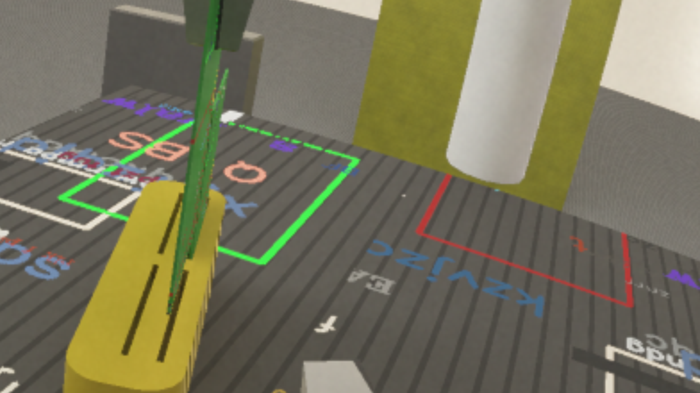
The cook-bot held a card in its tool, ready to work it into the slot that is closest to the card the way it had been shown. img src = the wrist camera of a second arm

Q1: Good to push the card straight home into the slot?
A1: Yes. It's lined up and straight, so slide it straight in.
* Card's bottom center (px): [181, 269]
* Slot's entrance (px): [174, 311]
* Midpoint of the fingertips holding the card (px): [214, 41]
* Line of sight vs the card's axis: 63°
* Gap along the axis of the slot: 14 mm
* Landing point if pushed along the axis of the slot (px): [175, 312]
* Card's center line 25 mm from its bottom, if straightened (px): [193, 189]
